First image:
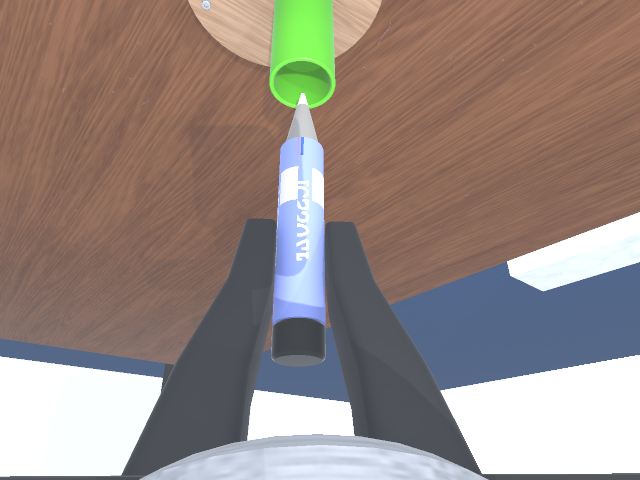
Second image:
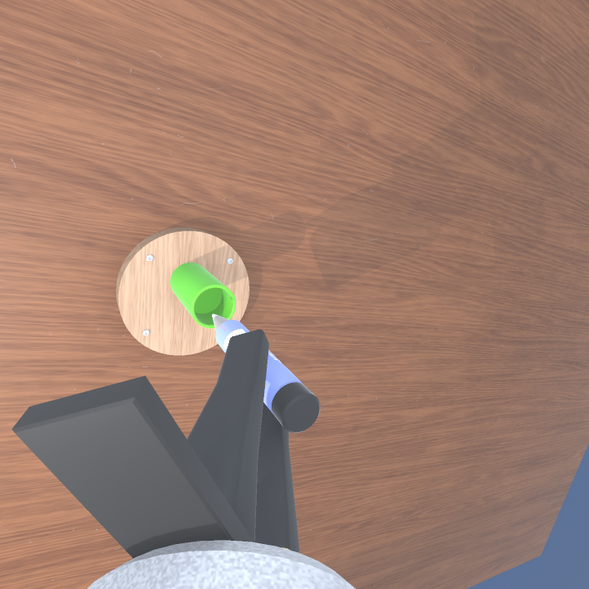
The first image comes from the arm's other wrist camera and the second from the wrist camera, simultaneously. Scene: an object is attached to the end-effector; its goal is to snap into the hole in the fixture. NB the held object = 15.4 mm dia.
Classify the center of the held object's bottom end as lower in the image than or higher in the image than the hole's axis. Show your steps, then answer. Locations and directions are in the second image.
Leading end at [213, 315], hole at [214, 307]
Gap along the axis ≈ 8.9 mm
Pushed straight in, it lands at [208, 309]
Its miss has a component of 1.8 px down in the image
Scale that way ≈ 1.61 px/mm
Offset = 1.8 / 1.61 = 1.1 mm
Answer: lower
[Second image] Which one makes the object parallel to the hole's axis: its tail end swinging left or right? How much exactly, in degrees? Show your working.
Leading end at [213, 315]
50 mm back along its center line: [246, 352]
If it were straight, that would be at [246, 351]
The difference has a component of 0.0 px right
At about 2.11 px/mm, that's 0.0 / 2.11 = 0.0 mm
Its tail end leans asin(0.0 / 50) = 0° that way
Answer: 0°
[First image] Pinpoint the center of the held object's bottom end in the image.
[302, 94]
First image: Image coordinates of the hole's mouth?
[302, 85]
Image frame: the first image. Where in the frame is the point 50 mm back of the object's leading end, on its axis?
[301, 202]
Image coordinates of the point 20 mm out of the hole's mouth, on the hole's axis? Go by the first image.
[301, 122]
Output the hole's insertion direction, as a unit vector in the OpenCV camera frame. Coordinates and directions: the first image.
[-0.01, -0.88, 0.48]
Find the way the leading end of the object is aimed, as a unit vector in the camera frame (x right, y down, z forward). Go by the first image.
[-0.01, -0.88, 0.48]
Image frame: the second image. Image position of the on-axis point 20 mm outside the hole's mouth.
[225, 318]
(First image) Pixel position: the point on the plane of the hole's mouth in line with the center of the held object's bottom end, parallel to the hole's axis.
[303, 78]
